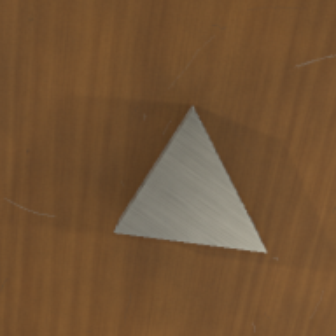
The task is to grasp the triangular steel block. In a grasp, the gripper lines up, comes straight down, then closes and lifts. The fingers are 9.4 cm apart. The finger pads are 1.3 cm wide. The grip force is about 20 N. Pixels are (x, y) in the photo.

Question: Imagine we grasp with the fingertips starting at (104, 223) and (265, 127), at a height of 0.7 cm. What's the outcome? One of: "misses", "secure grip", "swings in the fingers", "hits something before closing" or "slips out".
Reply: secure grip
